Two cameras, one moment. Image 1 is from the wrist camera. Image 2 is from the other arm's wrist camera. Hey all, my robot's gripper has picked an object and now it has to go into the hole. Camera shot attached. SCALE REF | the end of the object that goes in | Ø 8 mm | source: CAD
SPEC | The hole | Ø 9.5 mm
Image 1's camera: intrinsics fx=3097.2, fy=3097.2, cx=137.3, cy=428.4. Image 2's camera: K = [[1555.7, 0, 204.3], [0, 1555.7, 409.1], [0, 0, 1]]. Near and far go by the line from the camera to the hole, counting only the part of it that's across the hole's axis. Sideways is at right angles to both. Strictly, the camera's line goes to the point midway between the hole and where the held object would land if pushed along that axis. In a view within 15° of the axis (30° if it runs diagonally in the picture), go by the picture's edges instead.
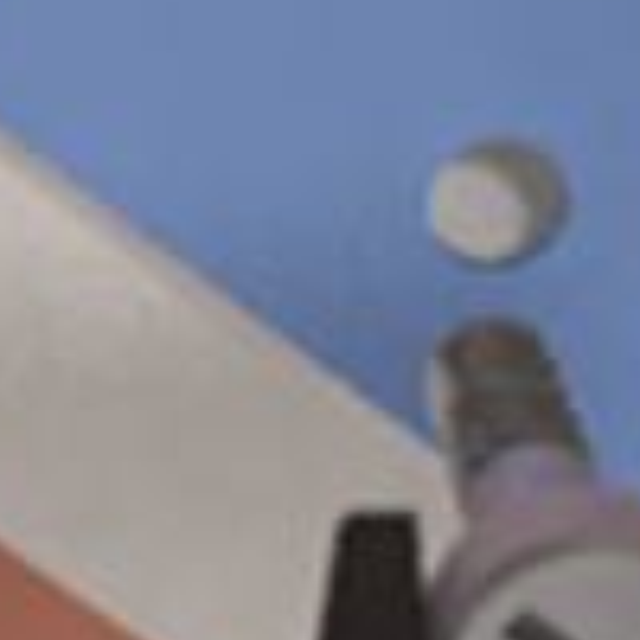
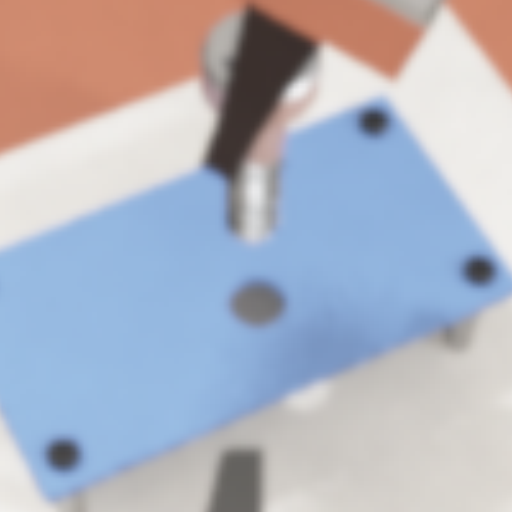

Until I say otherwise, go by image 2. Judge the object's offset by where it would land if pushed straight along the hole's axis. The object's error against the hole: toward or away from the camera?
Toward

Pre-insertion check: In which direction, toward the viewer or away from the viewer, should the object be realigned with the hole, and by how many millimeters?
Away from the viewer, 4 mm

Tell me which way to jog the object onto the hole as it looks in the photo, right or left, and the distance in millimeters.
Right, 2 millimeters

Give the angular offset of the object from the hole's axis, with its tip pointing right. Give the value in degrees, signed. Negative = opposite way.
0

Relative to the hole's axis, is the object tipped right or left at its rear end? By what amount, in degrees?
0°

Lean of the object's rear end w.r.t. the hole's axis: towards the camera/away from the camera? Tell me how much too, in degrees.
0°
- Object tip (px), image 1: (489, 373)
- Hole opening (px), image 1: (499, 204)
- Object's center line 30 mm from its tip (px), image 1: (570, 615)
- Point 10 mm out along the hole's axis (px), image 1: (521, 259)
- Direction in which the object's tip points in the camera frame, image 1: [-0.03, -0.42, 0.91]
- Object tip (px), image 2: (251, 221)
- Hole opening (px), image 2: (257, 302)
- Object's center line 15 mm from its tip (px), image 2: (255, 157)
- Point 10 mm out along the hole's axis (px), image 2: (259, 267)
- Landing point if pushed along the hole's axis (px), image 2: (243, 324)
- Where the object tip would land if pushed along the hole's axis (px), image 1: (428, 200)

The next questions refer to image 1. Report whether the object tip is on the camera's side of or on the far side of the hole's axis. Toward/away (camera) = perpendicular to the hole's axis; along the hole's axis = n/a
Camera's side

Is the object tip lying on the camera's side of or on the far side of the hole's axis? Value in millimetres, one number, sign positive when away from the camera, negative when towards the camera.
-2
